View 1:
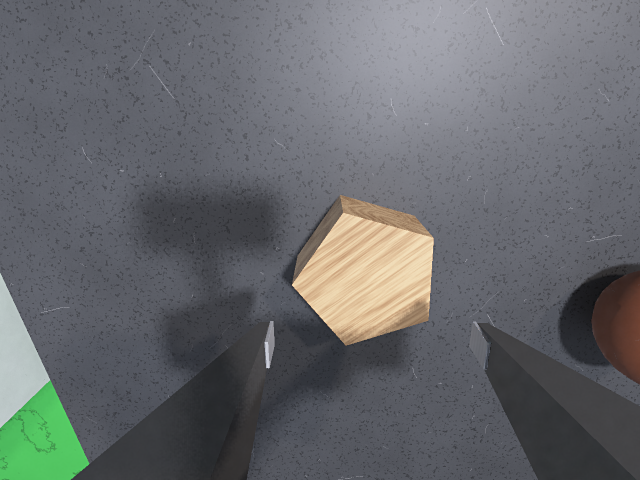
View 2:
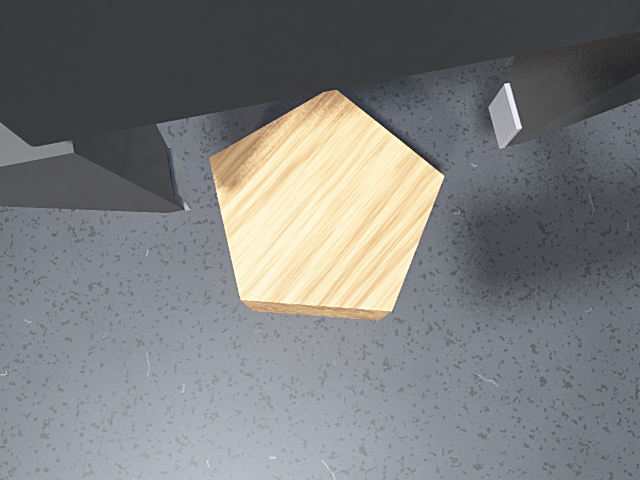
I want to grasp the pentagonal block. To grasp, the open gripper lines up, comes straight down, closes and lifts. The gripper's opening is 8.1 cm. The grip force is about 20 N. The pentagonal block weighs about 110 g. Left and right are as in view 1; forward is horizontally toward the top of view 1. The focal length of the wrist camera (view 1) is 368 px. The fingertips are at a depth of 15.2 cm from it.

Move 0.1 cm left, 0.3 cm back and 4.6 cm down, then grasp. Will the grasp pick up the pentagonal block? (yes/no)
no

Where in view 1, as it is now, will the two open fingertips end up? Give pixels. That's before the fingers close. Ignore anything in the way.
(284, 289) and (435, 289)

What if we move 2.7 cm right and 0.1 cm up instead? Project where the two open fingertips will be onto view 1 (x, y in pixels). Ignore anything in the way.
(339, 335) and (538, 336)

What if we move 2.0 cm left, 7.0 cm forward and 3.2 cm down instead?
(232, 152) and (419, 151)

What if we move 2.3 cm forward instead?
(271, 282) and (478, 282)
